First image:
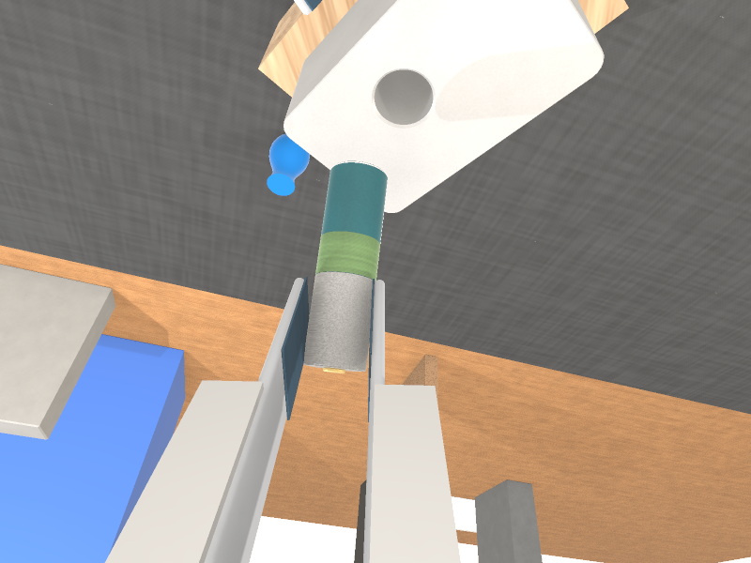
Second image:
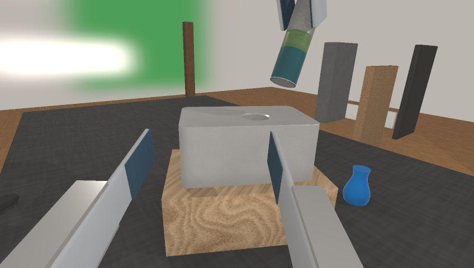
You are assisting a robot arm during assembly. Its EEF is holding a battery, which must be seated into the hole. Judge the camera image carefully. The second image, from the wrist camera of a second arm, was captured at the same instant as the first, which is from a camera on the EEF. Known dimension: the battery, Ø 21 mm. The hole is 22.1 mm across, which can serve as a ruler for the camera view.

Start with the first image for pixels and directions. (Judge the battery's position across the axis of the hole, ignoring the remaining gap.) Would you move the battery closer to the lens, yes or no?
Yes

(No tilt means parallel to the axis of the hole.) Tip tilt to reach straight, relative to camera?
26° away from the camera.

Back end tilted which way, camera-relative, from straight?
Away from the camera.

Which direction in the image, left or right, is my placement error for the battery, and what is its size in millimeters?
Left, 13.4 mm

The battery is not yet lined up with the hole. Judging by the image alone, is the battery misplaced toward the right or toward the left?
Toward the left

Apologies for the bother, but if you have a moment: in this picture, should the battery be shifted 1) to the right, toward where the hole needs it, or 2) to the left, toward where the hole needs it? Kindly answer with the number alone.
1
